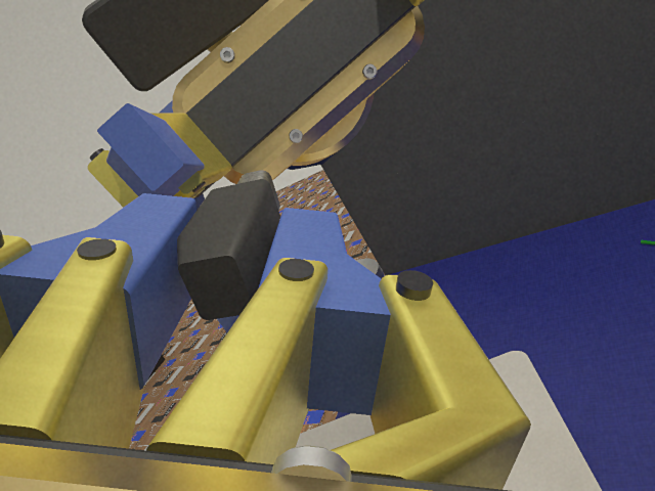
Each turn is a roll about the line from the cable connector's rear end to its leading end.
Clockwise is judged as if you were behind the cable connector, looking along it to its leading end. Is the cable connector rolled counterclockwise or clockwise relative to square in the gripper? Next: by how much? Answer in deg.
18° counterclockwise
